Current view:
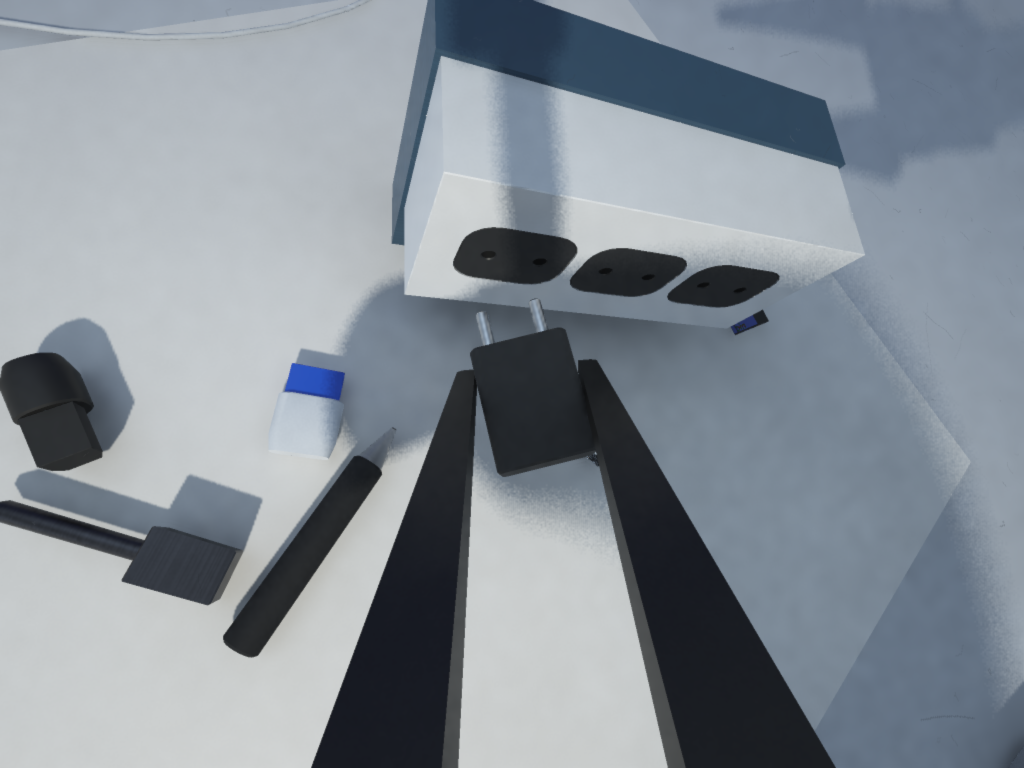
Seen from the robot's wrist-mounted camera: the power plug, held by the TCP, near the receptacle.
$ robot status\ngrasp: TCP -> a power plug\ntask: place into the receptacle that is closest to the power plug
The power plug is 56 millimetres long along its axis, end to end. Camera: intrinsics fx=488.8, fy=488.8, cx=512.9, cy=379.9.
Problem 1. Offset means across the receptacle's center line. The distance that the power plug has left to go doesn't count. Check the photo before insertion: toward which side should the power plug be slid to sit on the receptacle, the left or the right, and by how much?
The right, 3.5 mm
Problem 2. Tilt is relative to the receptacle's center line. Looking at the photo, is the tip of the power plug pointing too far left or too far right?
It's pointing too far left.
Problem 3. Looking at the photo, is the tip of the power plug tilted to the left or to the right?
To the left.
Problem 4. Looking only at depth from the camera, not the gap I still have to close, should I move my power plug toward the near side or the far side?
Toward the near side.
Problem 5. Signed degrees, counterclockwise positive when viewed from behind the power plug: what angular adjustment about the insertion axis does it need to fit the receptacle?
-23.0
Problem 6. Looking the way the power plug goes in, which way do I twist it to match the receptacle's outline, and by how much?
Clockwise, 23.0°
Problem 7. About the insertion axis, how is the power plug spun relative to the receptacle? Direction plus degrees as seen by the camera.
CCW 23.0°
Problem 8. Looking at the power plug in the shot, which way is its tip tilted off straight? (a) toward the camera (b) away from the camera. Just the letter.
a
